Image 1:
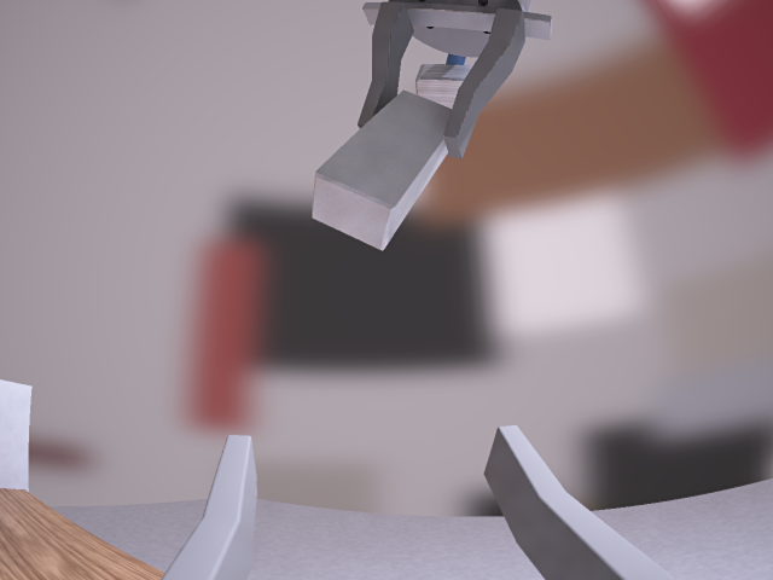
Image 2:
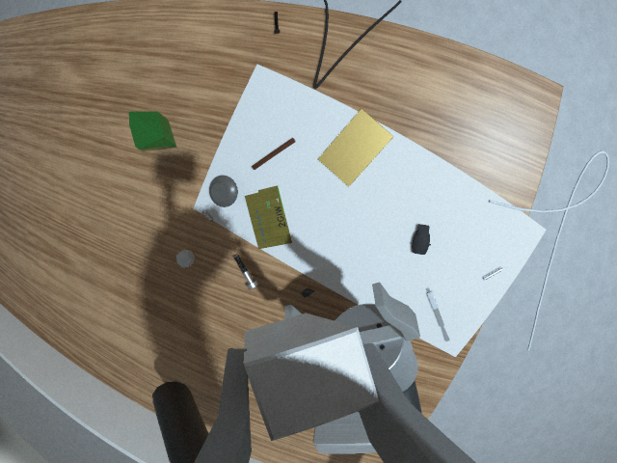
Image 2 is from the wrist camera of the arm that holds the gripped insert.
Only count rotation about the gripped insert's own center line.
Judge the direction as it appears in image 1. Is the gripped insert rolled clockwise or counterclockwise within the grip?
Clockwise
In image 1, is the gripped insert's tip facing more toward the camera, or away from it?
Toward
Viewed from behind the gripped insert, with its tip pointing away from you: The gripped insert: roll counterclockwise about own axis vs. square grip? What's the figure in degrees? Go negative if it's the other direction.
16
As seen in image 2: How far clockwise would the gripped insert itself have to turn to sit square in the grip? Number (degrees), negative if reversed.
16
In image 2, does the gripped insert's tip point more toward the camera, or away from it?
Away
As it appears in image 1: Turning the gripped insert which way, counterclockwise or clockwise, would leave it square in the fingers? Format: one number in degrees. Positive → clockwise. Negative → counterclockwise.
-16
